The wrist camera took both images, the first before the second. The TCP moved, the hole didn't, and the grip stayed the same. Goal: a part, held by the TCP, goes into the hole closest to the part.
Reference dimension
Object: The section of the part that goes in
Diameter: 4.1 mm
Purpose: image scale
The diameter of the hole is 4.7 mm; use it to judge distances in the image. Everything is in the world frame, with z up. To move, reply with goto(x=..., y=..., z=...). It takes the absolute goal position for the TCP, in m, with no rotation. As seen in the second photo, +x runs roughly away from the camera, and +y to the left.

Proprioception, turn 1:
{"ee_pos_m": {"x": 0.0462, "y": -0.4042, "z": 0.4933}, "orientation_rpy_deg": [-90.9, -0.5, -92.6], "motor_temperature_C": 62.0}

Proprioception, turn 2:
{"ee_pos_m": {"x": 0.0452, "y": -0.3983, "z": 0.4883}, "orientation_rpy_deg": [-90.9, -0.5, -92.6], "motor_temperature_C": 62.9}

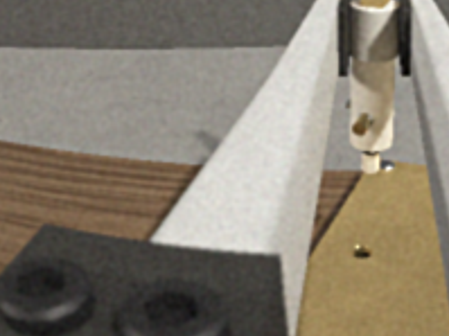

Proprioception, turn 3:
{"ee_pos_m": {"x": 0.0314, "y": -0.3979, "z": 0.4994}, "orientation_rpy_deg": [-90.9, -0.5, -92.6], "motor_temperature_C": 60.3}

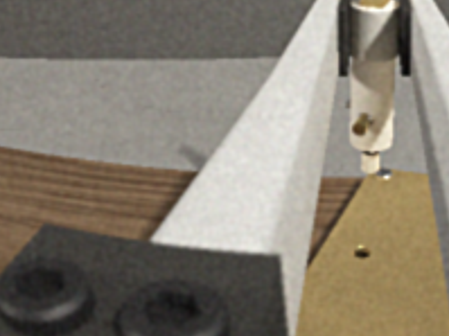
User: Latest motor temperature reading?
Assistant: 60.3 C
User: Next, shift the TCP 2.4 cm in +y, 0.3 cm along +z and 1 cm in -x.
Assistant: goto(x=0.0214, y=-0.3739, z=0.5024)
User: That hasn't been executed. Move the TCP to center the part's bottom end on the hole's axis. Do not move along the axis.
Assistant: goto(x=0.0335, y=-0.3961, z=0.4994)
